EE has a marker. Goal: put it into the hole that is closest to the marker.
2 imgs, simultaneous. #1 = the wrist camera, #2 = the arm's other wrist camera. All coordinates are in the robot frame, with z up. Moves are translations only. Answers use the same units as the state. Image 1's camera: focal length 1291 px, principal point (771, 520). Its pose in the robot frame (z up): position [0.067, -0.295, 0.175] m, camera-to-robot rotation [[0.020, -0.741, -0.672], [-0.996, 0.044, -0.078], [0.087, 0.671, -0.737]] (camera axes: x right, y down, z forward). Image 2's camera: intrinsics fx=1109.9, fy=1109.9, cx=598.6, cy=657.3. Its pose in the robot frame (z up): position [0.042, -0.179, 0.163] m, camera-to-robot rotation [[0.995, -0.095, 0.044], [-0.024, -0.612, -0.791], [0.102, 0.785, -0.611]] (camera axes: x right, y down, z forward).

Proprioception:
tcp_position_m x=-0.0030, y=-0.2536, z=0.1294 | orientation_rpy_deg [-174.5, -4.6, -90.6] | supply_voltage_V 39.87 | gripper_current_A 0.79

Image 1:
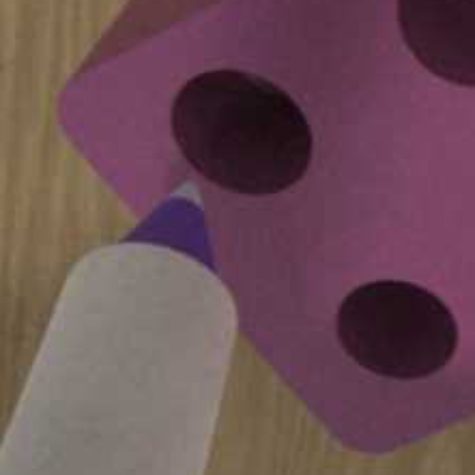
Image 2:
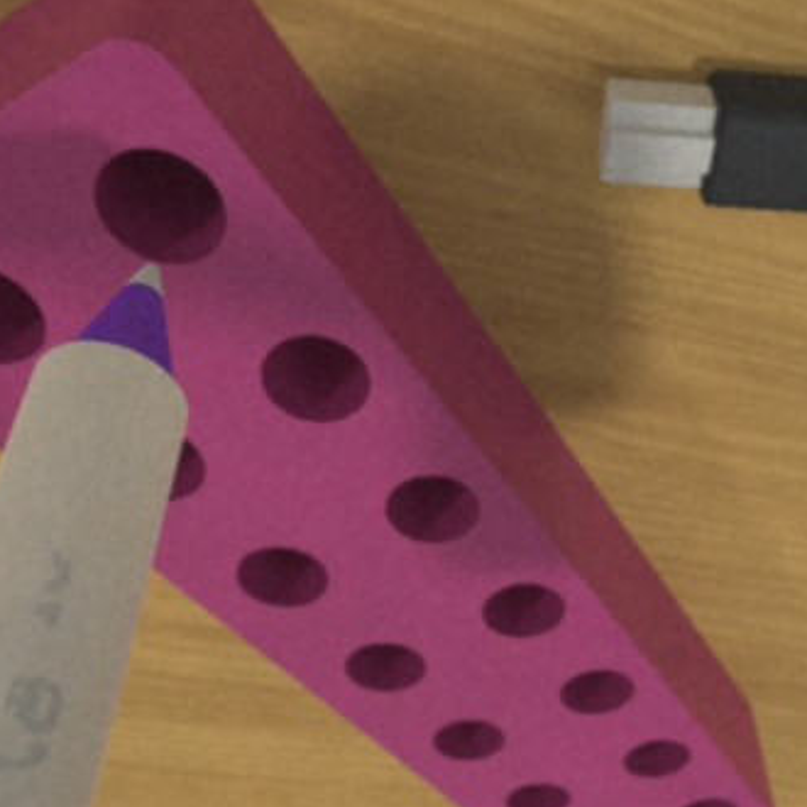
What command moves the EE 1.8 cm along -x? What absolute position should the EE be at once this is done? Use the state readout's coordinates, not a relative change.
x=-0.0210, y=-0.2536, z=0.1294
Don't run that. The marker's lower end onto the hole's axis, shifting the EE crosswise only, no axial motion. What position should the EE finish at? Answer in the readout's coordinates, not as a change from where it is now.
x=-0.0046, y=-0.2552, z=0.1294
